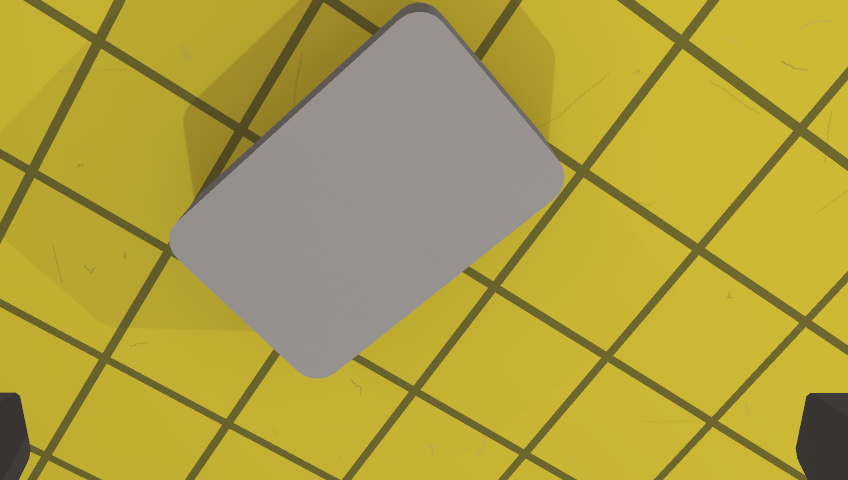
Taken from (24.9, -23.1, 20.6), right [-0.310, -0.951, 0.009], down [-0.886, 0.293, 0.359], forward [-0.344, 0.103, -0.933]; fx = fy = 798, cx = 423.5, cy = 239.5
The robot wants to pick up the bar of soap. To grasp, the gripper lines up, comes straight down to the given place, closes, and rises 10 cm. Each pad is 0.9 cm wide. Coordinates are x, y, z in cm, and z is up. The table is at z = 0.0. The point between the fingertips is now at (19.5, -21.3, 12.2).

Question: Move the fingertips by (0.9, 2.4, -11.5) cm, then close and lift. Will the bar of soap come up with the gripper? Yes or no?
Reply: No
